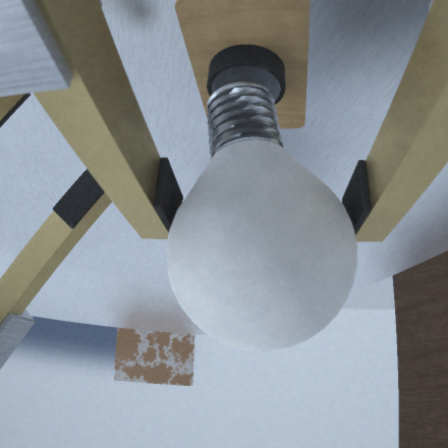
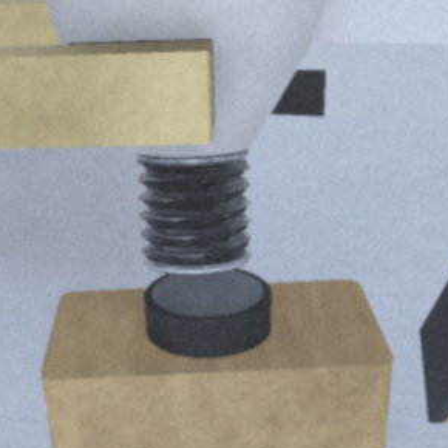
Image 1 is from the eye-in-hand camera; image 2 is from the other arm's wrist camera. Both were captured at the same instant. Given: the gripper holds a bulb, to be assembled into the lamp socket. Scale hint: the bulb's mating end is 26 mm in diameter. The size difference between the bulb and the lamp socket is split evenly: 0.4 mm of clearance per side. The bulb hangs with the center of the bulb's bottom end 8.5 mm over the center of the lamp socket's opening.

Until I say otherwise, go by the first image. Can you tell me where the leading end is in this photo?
[240, 102]
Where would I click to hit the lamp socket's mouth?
[246, 89]
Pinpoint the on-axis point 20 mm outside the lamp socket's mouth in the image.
[244, 131]
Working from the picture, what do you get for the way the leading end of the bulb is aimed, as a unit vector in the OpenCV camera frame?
[-0.14, -0.91, 0.38]
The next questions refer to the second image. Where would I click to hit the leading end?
[196, 261]
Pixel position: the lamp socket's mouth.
[207, 291]
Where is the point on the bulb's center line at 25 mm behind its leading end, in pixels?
[192, 152]
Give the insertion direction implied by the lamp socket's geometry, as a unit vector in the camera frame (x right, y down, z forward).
[0.04, 0.86, 0.51]
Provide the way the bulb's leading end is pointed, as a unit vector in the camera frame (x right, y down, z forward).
[0.04, 0.93, 0.37]
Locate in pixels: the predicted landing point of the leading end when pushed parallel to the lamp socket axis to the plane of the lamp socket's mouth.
[198, 294]
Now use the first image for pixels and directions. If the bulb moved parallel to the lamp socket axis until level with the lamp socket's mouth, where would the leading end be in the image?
[241, 86]
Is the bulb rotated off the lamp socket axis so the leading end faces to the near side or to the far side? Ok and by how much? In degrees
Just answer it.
Far side, 1°
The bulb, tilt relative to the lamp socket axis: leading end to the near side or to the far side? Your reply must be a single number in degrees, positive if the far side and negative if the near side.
1
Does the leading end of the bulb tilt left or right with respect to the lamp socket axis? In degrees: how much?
Left, 9°
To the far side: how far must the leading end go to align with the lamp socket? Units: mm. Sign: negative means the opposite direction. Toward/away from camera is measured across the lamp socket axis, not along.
2
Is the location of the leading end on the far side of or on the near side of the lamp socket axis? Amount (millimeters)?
Near side, 2 mm
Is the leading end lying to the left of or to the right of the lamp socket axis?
Left
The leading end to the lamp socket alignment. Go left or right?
Right
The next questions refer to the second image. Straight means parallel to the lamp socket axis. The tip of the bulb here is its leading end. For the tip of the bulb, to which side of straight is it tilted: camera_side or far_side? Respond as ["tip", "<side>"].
["tip", "camera_side"]
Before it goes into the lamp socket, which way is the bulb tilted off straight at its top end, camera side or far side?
Far side
